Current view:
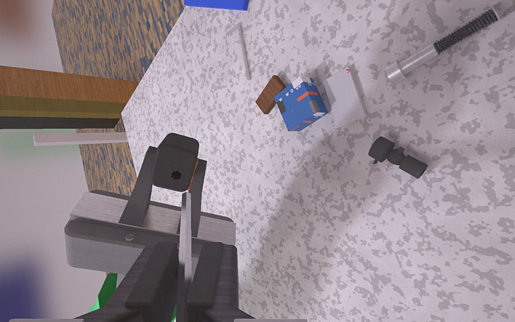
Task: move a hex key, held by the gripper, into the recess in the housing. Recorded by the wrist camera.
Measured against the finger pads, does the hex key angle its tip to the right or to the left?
Left
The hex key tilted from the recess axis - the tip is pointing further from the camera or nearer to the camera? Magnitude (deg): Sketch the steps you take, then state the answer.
If it were straight, the hex key would be seen about 24° from end-on
It's seen about 30° from end-on
Its back end leans 30 - 24 = 6° further from the camera, so its tip points nearer to the camera
=> Nearer, 6 degrees
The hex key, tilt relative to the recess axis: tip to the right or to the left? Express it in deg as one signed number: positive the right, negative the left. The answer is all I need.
-5
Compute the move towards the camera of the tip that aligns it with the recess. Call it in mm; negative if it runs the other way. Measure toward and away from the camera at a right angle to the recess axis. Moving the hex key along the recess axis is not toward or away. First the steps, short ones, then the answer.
Tip at [186, 195], recess at [176, 175]
Gap along the axis ≈ 6.9 mm
Pushed straight in, it lands at [187, 190]
Its miss has a component of 12.0 px further from the camera
Scale that way ≈ 1.75 px/mm
Offset = 12.0 / 1.75 = 6.9 mm
=> +6.9
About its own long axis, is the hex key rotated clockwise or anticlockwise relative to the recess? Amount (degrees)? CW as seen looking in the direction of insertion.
Anticlockwise, 13 degrees
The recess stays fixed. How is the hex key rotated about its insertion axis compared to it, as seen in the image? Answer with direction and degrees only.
counterclockwise 13 degrees
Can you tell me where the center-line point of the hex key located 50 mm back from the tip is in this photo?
[184, 268]
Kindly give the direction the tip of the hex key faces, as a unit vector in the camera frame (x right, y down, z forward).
[-0.23, -0.39, 0.89]
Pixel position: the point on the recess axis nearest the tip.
[174, 180]
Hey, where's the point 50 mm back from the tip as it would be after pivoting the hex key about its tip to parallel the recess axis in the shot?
[174, 256]
